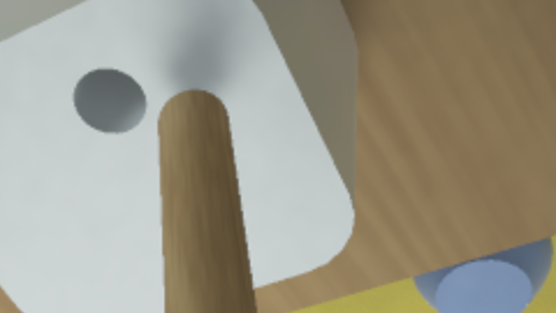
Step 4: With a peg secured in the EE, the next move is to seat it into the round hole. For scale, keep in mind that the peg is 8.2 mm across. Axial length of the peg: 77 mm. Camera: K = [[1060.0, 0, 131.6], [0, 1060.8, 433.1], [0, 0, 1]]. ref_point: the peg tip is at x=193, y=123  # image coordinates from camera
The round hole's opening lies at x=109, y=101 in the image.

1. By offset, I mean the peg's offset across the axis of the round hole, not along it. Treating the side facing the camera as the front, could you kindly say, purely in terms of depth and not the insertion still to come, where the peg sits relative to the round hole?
In front of it
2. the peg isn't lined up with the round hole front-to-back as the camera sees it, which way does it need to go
back, away from the camera
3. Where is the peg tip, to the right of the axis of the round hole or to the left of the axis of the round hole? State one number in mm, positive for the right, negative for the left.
10
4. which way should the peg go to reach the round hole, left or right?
left
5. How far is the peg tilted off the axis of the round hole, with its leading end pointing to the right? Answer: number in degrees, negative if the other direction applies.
-7
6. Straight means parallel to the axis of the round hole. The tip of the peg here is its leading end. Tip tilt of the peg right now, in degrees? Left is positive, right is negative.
+7°
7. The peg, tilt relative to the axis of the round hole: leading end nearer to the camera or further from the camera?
Further
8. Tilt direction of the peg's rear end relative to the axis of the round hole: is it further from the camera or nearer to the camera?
Nearer
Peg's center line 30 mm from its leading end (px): x=207, y=273
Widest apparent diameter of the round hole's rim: 75 px
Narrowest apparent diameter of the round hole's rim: 64 px
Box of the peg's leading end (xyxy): [157, 89, 229, 155]
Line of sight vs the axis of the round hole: 34°
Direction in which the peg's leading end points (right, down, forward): [0.00, -0.68, 0.73]
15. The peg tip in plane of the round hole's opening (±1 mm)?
No
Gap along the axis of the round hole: 7 mm
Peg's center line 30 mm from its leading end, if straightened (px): x=159, y=304
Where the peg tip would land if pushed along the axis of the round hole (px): x=199, y=90
